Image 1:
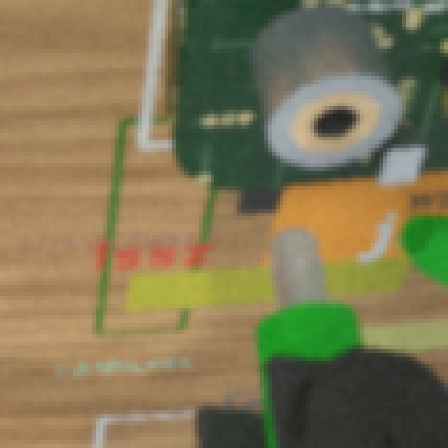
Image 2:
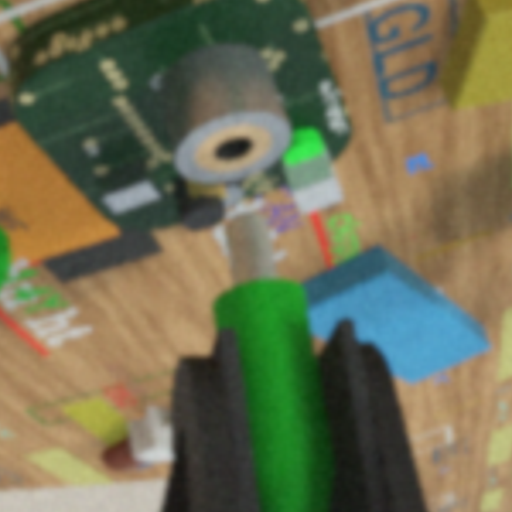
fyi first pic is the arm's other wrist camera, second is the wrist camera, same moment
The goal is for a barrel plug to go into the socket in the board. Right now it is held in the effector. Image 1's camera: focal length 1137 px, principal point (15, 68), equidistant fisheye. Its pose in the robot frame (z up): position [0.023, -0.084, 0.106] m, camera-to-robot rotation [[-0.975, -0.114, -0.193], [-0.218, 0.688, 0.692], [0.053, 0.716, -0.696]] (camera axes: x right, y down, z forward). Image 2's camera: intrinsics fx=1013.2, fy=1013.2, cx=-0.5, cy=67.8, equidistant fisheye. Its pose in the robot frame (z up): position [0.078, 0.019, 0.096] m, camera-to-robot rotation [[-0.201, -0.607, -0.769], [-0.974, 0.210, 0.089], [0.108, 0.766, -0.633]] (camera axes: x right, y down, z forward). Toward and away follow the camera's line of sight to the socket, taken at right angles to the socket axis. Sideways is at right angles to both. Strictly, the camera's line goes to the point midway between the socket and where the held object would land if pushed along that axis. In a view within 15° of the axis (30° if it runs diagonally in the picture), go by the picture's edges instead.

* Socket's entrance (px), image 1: (335, 122)
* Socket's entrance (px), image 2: (233, 148)
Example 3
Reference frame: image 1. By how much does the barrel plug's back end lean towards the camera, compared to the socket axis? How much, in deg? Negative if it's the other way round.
-4
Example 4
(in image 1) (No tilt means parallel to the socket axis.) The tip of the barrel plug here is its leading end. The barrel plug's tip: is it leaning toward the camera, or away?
toward
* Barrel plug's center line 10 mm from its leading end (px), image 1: (304, 317)
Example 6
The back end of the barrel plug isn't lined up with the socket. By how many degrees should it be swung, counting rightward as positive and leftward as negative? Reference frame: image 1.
+4°
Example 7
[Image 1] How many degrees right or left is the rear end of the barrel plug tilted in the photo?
4° left.
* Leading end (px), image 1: (291, 236)
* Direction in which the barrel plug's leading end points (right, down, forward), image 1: [-0.02, -0.77, 0.64]
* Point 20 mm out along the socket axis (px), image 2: (269, 276)
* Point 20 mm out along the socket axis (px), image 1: (377, 260)
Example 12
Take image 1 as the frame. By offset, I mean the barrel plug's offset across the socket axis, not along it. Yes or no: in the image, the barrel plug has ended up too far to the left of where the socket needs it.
Yes
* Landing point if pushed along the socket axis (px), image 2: (215, 117)
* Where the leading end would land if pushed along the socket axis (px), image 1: (263, 128)
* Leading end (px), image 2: (244, 219)
